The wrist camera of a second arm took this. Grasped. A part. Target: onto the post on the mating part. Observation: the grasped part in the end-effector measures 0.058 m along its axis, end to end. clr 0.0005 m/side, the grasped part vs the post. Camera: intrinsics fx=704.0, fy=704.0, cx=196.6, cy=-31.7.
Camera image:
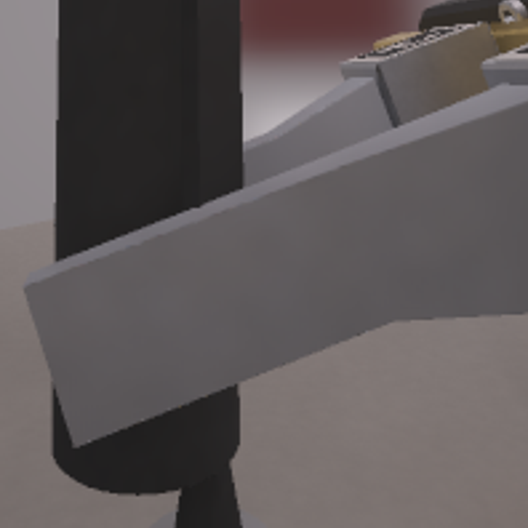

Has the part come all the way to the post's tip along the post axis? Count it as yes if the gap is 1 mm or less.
Yes
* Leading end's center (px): (146, 440)
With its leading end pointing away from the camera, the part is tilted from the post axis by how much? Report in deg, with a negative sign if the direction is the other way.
0
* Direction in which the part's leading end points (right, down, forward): [0.01, 0.99, -0.13]
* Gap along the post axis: 0.2 mm
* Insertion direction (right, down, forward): [0.01, 0.99, -0.13]
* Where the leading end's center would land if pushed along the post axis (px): (146, 442)
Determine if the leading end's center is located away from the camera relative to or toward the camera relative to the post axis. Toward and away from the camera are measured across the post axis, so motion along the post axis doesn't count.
Away
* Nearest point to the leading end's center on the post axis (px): (207, 456)
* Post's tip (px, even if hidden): (207, 458)
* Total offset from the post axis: 6.8 mm
